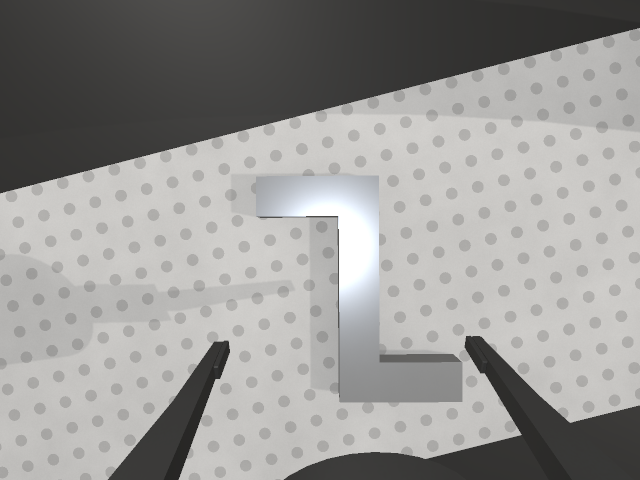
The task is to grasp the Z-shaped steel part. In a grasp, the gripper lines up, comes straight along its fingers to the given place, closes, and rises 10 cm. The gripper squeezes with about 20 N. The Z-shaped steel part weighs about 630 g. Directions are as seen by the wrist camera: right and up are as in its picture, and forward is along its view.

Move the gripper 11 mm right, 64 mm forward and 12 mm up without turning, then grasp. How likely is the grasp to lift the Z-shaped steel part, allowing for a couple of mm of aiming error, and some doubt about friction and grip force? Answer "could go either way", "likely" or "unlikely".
likely

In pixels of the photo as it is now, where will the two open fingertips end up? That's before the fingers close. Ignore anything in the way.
(273, 295) and (439, 292)
